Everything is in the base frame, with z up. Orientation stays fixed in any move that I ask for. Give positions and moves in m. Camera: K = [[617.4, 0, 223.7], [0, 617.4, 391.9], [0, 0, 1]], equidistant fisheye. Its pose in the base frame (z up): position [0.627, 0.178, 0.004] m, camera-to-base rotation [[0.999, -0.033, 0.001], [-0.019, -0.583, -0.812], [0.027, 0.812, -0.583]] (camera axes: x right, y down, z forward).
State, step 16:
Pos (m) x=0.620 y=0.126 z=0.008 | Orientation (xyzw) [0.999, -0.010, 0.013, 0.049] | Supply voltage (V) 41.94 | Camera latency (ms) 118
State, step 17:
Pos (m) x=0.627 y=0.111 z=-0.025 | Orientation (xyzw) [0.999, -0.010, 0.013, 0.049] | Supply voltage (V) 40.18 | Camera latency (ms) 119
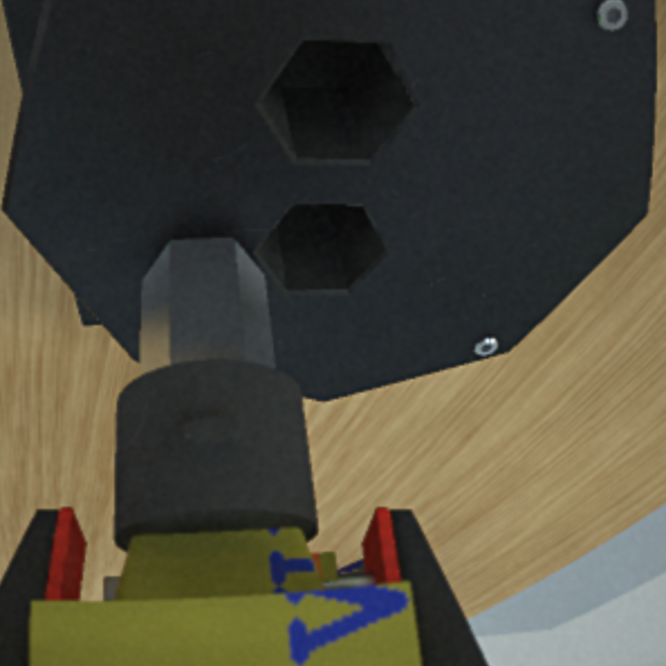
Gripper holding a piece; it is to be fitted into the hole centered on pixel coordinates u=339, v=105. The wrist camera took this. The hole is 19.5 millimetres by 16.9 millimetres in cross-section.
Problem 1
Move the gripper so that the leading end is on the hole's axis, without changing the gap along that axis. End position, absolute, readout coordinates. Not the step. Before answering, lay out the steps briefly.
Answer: Now at x=0.627 y=0.111 z=-0.025
Move by x=0.018 y=0.027 z=0.000
x: 0.627 + 0.018 = 0.645
y: 0.111 + 0.027 = 0.138
z: -0.025 + 0.000 = -0.025
Answer: x=0.645 y=0.138 z=-0.025
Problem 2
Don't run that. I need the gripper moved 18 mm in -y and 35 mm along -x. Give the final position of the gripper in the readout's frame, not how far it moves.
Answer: x=0.592 y=0.093 z=-0.025
